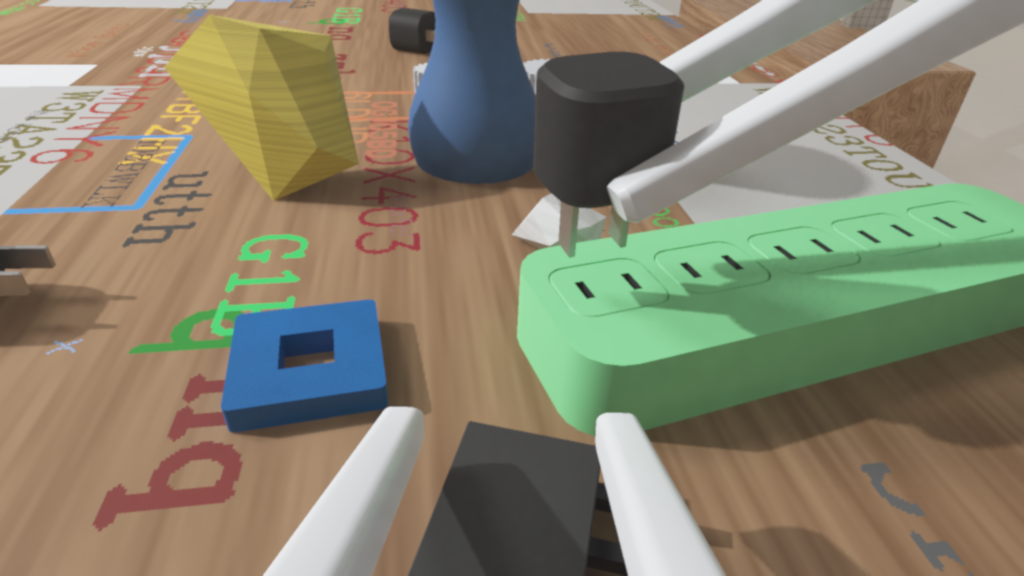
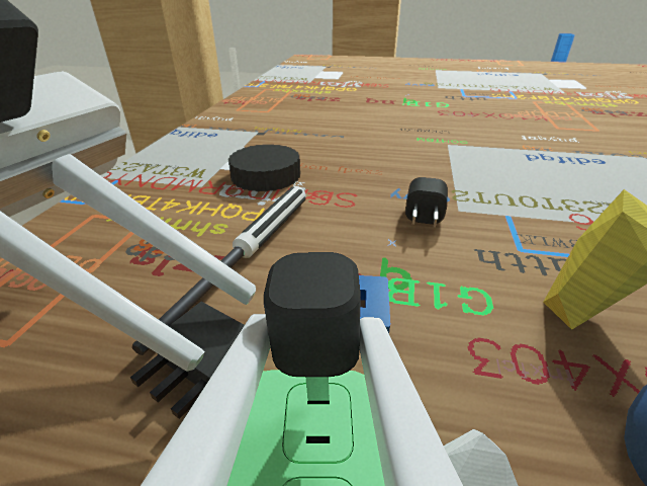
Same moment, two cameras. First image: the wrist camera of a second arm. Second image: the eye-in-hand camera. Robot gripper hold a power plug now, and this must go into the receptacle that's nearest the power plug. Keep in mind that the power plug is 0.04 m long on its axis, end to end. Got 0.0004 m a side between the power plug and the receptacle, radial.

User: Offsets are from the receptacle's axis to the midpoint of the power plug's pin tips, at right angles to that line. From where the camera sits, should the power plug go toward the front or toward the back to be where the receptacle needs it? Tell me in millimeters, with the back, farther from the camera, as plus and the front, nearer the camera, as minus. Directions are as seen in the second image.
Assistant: -5.7 mm
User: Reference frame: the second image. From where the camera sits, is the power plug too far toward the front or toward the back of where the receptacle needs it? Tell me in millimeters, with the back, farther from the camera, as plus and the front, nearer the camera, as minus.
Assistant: +5.7 mm
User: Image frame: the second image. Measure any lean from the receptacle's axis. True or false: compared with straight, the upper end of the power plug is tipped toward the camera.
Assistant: False
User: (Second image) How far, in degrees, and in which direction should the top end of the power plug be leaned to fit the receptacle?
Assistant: 2° to the right
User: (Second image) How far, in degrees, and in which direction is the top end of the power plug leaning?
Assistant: 2° to the left
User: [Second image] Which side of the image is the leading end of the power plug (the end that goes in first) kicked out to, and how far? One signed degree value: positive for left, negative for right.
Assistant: -2°
